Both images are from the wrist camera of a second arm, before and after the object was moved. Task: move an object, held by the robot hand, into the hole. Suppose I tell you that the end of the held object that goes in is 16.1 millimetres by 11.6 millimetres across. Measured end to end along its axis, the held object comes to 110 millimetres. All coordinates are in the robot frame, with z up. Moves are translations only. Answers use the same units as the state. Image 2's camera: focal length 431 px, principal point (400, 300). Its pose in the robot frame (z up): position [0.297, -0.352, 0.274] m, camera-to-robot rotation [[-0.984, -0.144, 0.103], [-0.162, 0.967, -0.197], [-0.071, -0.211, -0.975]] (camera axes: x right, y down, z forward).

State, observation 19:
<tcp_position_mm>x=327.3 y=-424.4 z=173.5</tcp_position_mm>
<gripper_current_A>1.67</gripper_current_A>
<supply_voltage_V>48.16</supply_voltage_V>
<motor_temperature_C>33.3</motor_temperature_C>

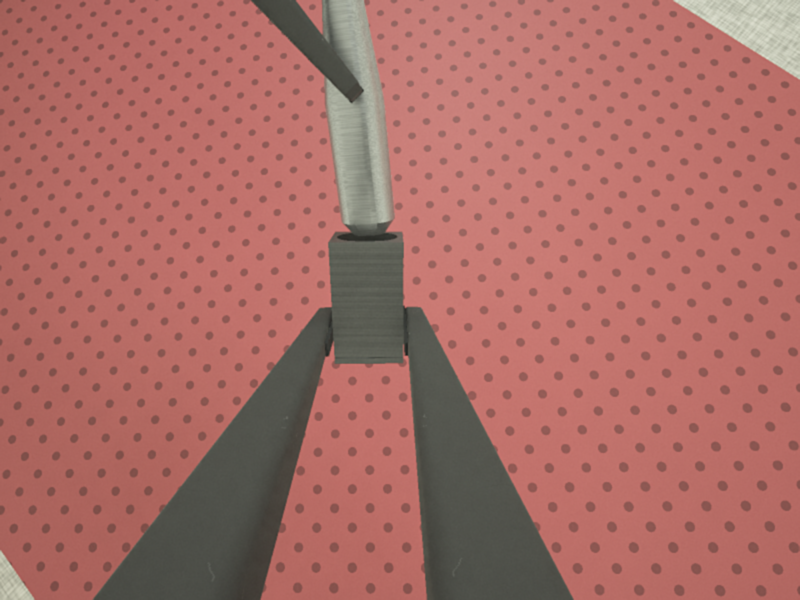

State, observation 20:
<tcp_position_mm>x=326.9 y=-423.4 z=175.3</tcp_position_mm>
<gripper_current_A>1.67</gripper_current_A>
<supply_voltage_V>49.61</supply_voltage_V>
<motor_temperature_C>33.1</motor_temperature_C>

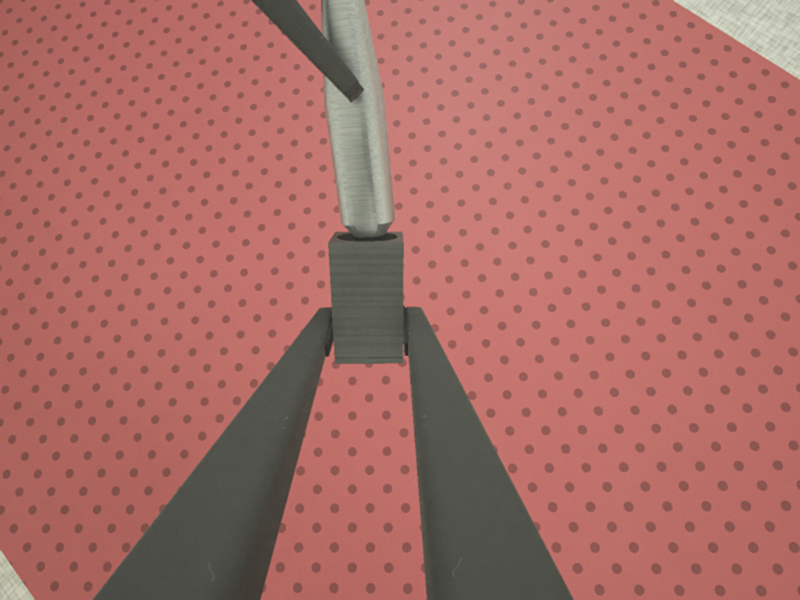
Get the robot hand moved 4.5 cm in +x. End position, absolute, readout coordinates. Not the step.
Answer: x=371.9 y=-423.4 z=175.3
